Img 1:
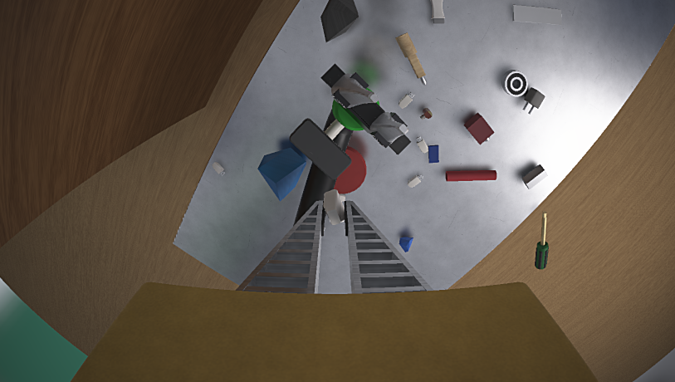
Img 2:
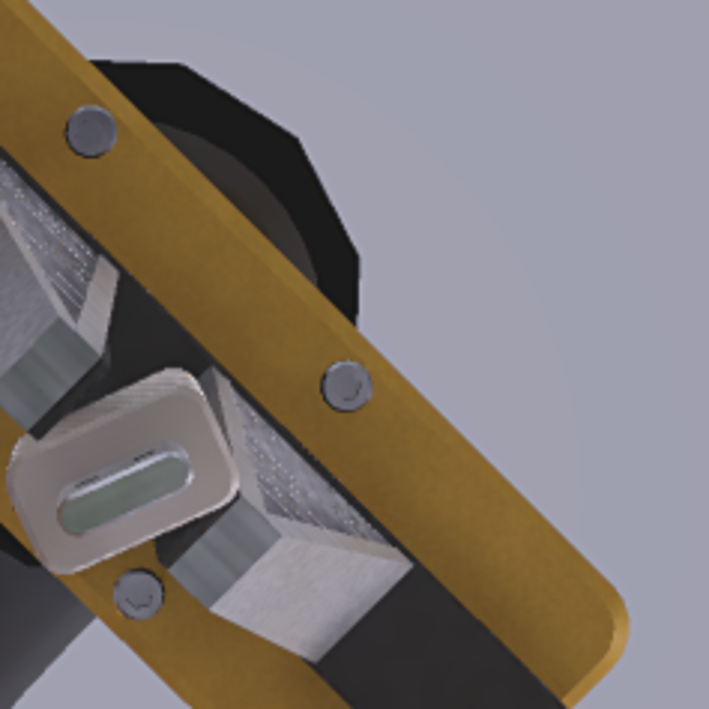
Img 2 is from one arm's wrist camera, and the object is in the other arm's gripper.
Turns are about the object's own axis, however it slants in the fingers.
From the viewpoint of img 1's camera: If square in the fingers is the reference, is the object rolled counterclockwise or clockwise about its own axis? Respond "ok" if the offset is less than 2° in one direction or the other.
counterclockwise

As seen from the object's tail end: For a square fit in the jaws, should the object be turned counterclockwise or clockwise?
clockwise

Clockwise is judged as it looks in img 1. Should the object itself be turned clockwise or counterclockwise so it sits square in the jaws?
clockwise
